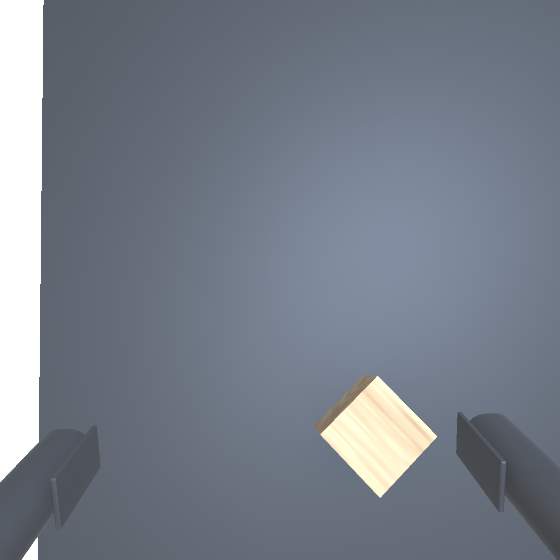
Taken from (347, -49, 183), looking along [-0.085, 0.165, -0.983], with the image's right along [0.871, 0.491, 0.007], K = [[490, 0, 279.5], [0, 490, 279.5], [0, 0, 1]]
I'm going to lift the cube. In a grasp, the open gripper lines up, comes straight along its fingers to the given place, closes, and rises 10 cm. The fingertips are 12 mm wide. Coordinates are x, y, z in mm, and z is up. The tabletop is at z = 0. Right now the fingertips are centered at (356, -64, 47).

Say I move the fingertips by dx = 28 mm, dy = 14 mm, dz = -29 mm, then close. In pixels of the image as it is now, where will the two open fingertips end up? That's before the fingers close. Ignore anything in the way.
(227, 437) and (520, 426)

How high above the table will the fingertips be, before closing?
19 mm

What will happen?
It's held firmly, and lifts cleanly.

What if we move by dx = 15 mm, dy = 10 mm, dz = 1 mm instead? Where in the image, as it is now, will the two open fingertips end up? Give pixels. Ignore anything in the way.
(166, 439) and (524, 426)

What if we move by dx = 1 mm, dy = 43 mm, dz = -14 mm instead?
(195, 313) and (503, 303)

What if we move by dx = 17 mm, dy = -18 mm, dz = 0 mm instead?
(117, 543) and (486, 528)

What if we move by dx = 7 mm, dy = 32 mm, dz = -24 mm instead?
(200, 355) and (492, 345)

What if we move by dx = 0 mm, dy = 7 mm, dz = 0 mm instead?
(112, 423) and (467, 410)

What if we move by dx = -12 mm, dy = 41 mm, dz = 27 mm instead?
(113, 269) and (529, 256)
